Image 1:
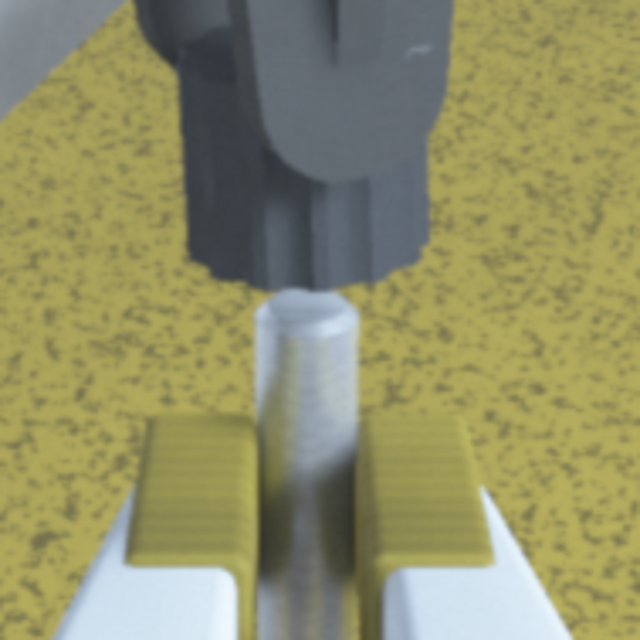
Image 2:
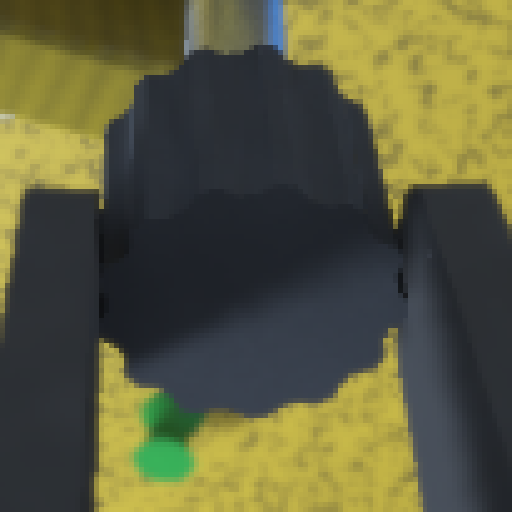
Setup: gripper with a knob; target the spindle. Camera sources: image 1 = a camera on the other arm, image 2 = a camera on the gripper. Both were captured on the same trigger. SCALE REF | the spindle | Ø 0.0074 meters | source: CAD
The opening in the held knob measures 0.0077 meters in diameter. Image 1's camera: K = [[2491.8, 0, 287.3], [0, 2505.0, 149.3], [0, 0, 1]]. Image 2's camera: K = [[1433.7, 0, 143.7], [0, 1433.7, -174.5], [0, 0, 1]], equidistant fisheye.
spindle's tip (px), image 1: x=307, y=304
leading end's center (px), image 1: x=308, y=244
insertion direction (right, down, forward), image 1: [0.00, 0.93, 0.38]
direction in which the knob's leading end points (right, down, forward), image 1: [0.04, 0.94, 0.34]
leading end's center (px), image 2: x=238, y=160
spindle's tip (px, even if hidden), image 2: x=237, y=117
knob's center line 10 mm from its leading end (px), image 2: x=248, y=259
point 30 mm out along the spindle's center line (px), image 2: x=242, y=458
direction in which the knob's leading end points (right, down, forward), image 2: [0.00, -0.37, 0.93]
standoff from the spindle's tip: 4.7 mm
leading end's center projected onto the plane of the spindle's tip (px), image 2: x=237, y=118
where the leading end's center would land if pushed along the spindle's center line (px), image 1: x=308, y=304
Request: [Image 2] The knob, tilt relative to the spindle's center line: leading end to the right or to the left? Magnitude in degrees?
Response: 3° left
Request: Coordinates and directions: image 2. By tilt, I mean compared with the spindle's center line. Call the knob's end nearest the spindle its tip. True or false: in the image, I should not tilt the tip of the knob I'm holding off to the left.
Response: True
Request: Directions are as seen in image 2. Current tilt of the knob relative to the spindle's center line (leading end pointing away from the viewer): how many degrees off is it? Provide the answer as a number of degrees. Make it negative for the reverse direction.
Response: 1
